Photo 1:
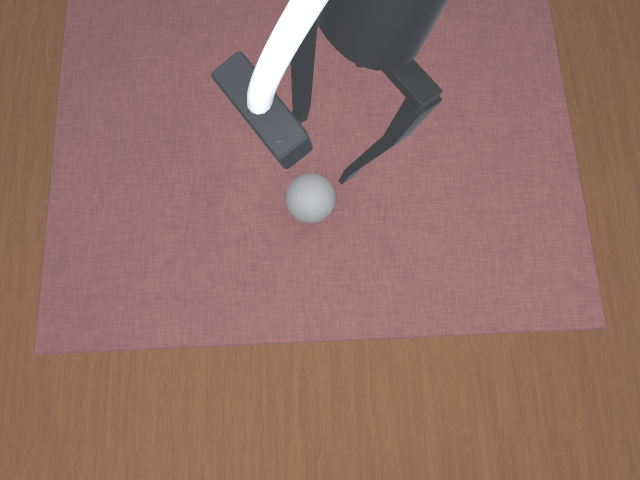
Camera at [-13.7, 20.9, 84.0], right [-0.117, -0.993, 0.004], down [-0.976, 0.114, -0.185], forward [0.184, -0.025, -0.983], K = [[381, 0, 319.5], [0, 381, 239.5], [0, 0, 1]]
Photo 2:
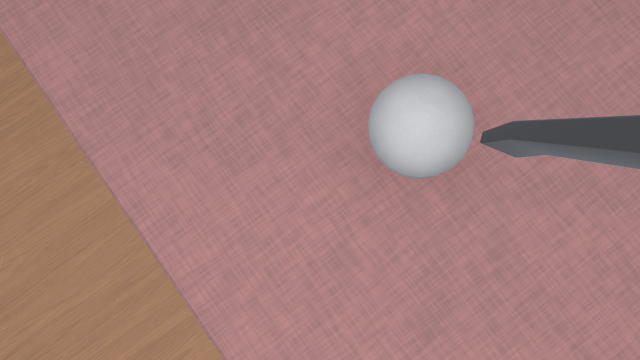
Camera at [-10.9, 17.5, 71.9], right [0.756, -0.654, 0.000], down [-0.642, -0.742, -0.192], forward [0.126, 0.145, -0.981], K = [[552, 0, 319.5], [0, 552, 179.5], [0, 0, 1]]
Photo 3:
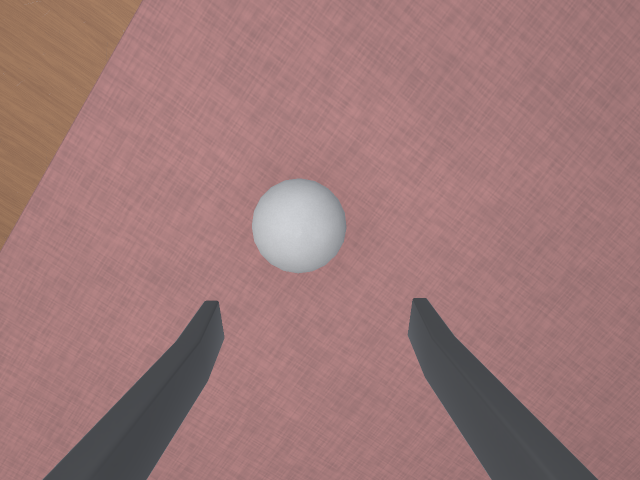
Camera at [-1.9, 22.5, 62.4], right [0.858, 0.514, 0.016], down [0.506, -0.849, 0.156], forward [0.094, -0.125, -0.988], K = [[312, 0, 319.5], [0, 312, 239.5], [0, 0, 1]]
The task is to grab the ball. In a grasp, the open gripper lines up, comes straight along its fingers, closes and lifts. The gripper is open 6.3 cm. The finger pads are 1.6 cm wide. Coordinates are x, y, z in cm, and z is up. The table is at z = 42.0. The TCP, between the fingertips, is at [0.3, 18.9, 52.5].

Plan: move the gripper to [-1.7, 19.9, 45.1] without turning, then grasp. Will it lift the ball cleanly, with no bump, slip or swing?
Yes.

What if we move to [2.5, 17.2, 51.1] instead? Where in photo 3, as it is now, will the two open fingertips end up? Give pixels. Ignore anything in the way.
[260, 369] and [421, 366]
